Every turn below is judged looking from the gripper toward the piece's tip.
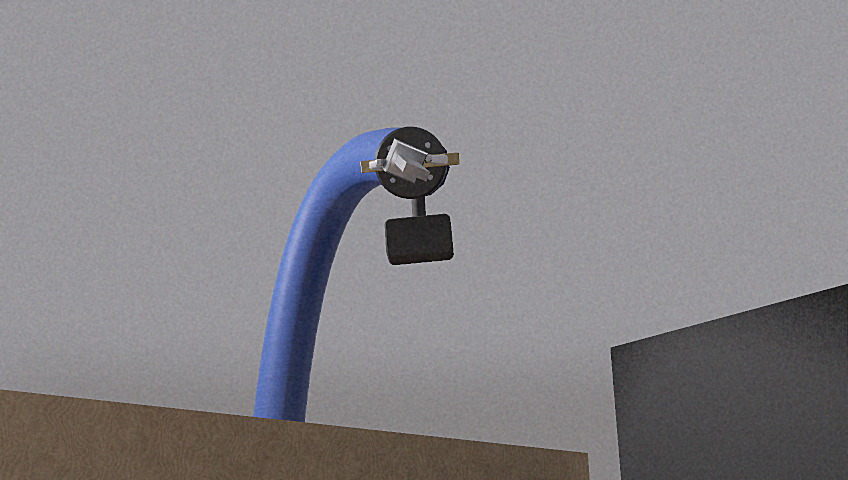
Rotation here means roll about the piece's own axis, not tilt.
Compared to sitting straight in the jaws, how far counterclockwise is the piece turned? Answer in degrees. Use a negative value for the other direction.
28
